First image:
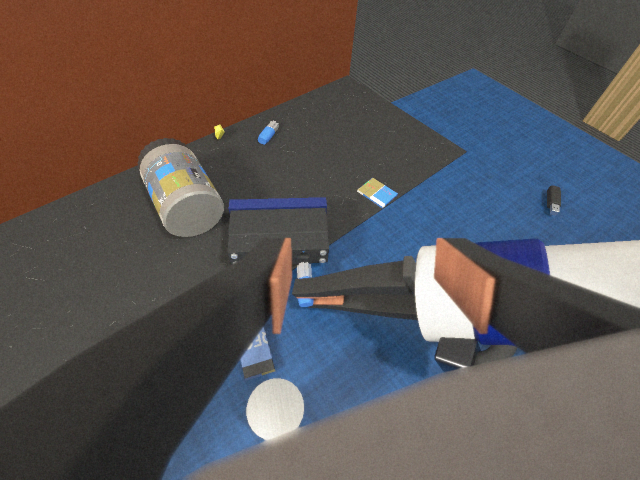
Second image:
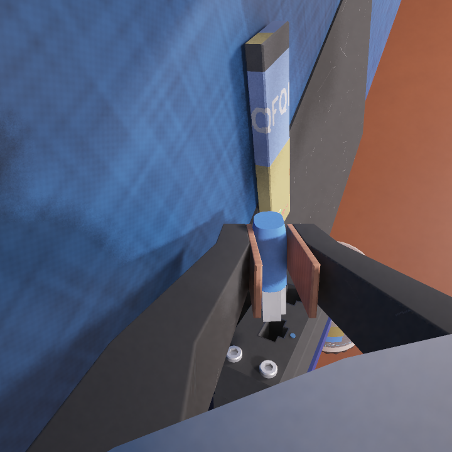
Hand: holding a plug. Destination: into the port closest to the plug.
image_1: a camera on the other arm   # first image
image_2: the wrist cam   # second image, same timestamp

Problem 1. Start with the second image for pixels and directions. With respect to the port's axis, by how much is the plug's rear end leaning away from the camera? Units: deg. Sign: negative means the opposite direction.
1
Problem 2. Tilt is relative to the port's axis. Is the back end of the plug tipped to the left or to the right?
left
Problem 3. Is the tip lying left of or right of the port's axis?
left
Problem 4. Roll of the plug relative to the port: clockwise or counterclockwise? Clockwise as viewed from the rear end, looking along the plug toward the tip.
counterclockwise
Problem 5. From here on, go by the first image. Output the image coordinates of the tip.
(303, 264)
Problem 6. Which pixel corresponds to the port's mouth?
(303, 256)
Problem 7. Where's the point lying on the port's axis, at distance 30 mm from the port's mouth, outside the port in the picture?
(305, 283)
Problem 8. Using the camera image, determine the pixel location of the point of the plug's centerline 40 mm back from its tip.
(306, 304)
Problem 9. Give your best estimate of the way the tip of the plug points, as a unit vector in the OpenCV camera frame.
[-0.07, -0.85, 0.53]
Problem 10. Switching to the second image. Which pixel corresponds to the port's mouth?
(272, 328)
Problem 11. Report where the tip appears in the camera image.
(270, 310)
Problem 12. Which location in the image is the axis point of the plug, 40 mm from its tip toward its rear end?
(268, 219)
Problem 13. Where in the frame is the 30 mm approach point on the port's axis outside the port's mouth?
(277, 268)
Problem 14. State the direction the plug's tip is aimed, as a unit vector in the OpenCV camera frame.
[0.08, 0.87, 0.49]
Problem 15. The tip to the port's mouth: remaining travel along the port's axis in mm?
8.8 mm
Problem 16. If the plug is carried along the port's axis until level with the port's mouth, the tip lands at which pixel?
(269, 326)
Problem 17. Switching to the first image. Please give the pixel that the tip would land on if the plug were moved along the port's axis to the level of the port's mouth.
(303, 257)
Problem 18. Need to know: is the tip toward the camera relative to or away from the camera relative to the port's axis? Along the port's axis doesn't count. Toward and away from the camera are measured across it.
away
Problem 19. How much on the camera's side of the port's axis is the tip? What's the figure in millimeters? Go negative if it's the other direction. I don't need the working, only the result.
-1.3
